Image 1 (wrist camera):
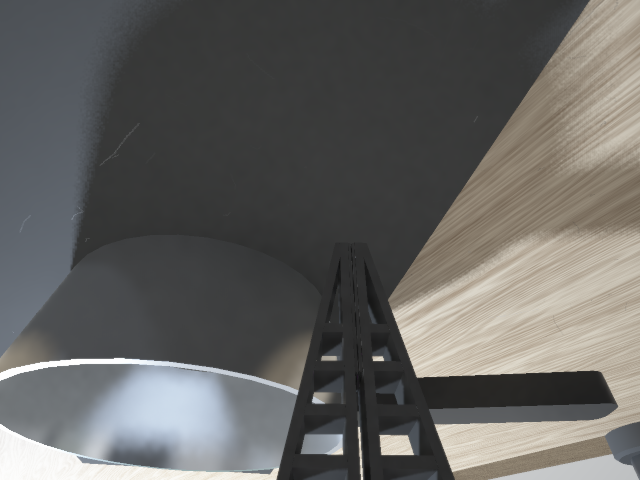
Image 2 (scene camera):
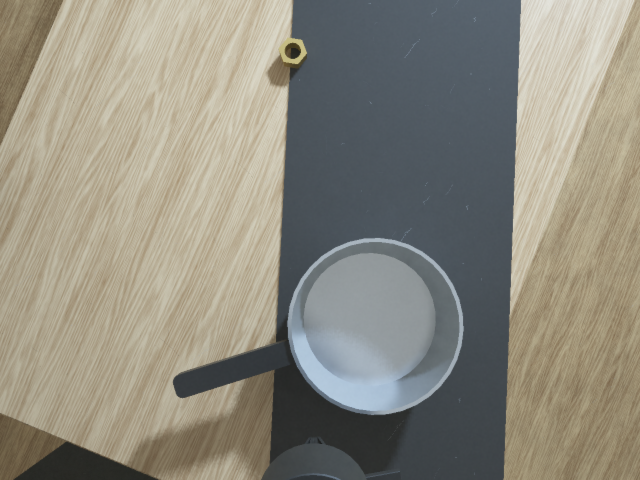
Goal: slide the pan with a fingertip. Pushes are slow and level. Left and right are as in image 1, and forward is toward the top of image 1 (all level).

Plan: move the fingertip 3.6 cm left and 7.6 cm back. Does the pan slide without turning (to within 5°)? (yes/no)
no

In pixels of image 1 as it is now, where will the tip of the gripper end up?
(262, 359)
